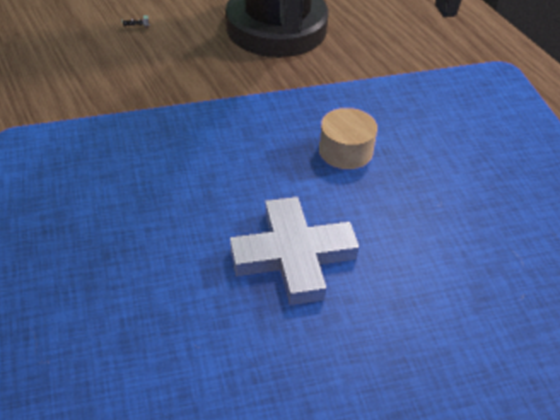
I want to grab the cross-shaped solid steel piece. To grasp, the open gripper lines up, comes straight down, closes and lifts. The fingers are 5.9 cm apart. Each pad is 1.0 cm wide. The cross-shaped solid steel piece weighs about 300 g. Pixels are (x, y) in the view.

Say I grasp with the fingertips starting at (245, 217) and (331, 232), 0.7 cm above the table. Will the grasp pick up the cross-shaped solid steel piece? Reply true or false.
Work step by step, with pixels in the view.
Way in: a finger hits the cross-shaped solid steel piece at (331, 232).
Answer: false
